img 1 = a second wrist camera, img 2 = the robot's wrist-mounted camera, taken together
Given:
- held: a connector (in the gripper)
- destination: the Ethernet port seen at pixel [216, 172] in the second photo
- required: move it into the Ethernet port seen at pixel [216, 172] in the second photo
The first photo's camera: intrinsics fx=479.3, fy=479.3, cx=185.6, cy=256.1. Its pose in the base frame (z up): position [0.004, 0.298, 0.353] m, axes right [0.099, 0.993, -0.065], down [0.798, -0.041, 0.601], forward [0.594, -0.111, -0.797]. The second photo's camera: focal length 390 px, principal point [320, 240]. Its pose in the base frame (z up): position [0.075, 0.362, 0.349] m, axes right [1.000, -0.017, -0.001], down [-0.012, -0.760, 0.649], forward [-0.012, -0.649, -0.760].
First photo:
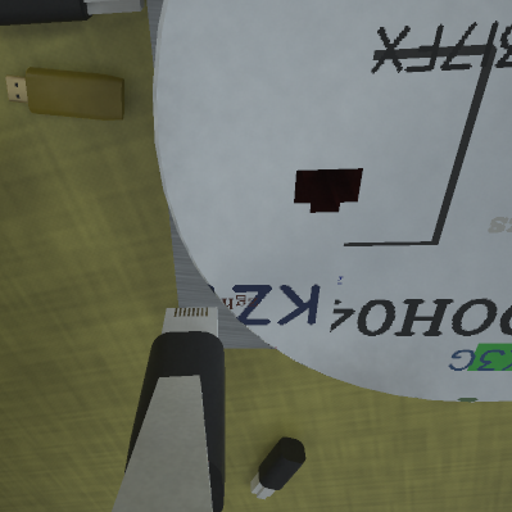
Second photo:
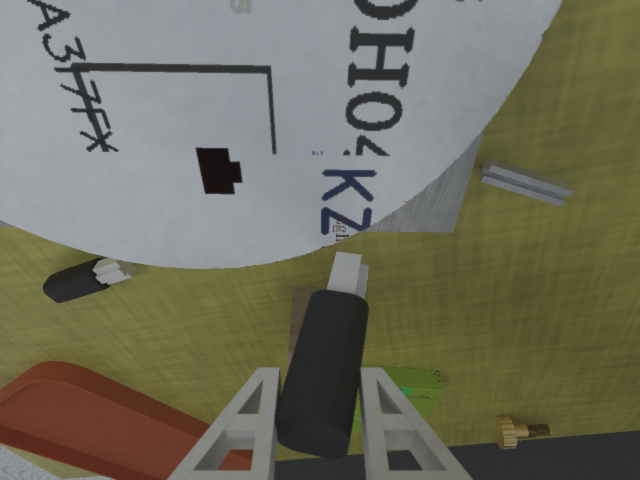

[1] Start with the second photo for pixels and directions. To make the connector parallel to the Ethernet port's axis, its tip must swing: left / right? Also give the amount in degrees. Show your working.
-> Tip at [348, 268]
30 mm back along its center line: [327, 363]
If it were straight, that would be at [355, 367]
The difference has a component of 27.9 px left
At about 4.62 px/mm, that's 27.9 / 4.62 = 6.0 mm
Its tail end leans asin(6.0 / 30) = 12° that way, so its tip points right
So: Left, 12°
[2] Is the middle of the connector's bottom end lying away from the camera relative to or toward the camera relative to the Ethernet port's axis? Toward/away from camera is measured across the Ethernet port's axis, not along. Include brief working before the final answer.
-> The second photo: tip at [348, 268], Ethernet port at [216, 172]
The first photo: tip at [192, 319], Ethernet port at [327, 186]
Let g be the gap along the axis, d the offset away from the second photo's camera, and s the offset to the right in the second photo
s ≈ 35.2 mm
In the second photo it looks 10.4 mm out along the axis: 0.55 g + 0.78 d - 0.28 s = 10.4
In the first photo it looks 18.2 mm out along the axis: 0.51 g - 0.42 d + 0.75 s = 18.2
Solving: g = 3.4 mm, d = 23.6 mm
So: Away
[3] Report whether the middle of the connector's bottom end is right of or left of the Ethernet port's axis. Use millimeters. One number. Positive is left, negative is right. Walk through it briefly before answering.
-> Tip at [348, 268], Ethernet port at [216, 172]
Gap along the axis ≈ 3.1 mm
Pushed straight in, it lands at [347, 260]
Its miss has a component of 138.7 px right
Scale that way ≈ 3.94 px/mm
Offset = 138.7 / 3.94 = 35.2 mm
So: -35.2
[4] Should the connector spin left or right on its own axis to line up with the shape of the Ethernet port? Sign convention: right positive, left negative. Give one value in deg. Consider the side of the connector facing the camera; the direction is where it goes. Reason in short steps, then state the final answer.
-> Across its tip, its midline runs from [332, 266] to [364, 270]
Matched to the Ethernet port, that would run from [332, 265] to [364, 270]
So it's rolled about 1° left
So: 1
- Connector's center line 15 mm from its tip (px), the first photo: [188, 359]
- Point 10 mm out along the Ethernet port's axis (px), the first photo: [337, 214]
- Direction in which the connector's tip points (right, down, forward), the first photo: [0.07, -0.43, 0.90]
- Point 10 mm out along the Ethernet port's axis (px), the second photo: [206, 196]
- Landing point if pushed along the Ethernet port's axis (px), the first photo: [193, 309]
